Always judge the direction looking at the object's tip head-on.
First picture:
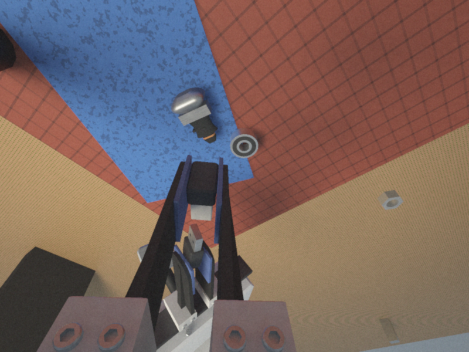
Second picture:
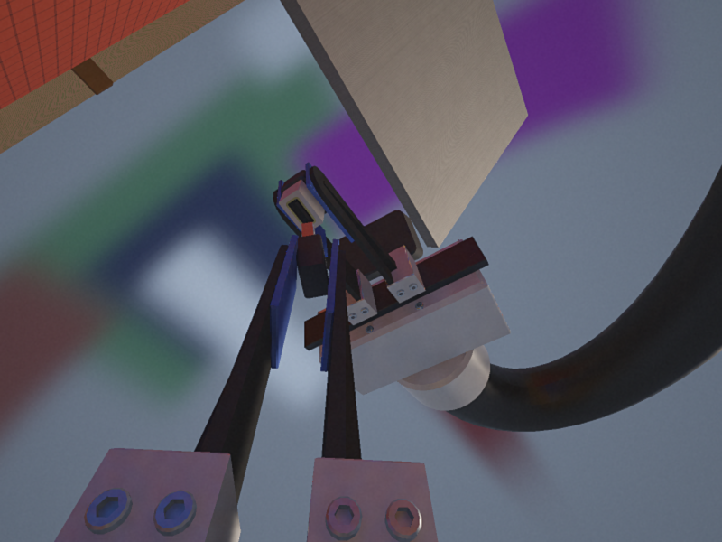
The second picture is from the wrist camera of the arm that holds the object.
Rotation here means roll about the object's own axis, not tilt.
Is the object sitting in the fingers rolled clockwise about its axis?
yes
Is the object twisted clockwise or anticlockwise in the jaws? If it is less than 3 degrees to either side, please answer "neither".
clockwise
